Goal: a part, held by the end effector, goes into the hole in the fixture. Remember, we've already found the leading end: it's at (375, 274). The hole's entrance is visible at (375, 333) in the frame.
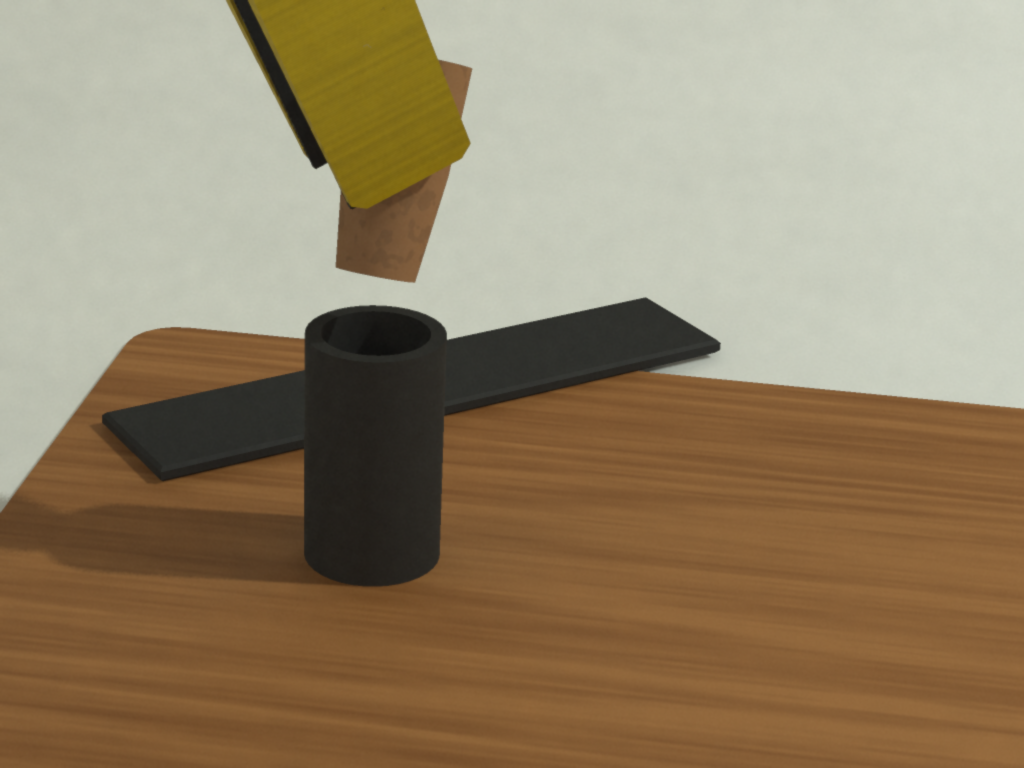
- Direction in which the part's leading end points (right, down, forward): [-0.19, 0.98, 0.09]
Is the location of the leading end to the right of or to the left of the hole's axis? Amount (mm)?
0.2 mm left
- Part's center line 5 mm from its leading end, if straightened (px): (375, 240)
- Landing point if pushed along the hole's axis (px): (374, 333)
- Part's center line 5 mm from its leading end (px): (382, 238)
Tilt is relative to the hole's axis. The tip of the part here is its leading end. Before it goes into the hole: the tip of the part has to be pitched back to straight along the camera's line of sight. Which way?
Away from the lens
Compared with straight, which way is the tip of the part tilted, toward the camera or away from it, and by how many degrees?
Toward the camera, 19.4°
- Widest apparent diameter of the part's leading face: 81 px
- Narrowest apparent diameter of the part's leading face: 4 px
